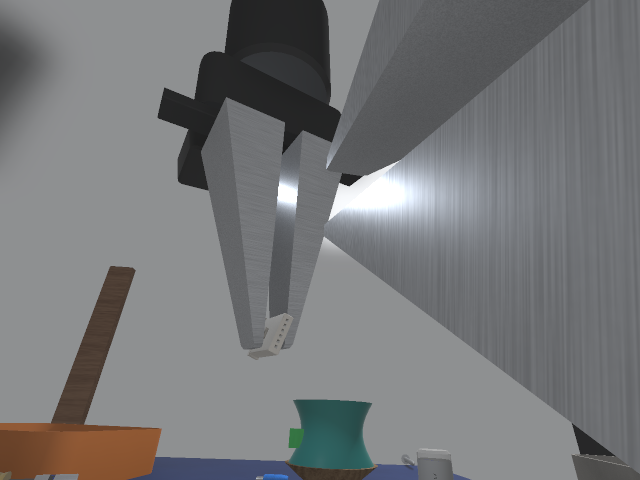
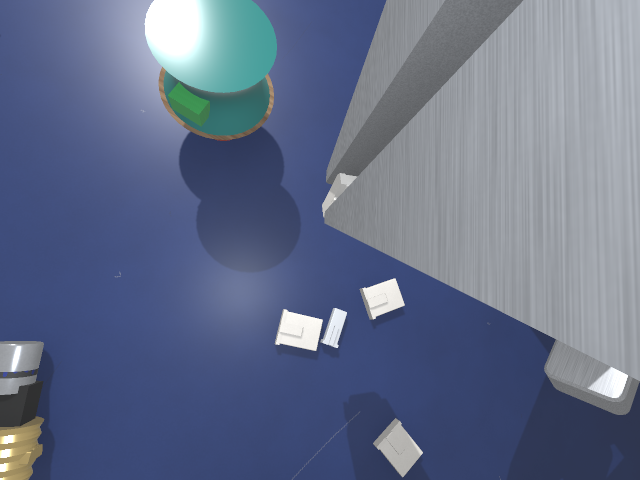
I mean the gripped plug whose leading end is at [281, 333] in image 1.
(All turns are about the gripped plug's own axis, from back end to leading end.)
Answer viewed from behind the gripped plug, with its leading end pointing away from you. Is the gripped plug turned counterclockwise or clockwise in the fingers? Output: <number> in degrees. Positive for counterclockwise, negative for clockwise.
24

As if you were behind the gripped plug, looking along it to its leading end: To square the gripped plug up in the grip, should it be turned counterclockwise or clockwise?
clockwise

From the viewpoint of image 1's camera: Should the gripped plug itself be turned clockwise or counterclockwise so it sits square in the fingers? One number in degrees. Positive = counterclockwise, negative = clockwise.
24

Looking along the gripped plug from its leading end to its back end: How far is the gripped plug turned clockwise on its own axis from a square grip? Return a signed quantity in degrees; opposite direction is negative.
24
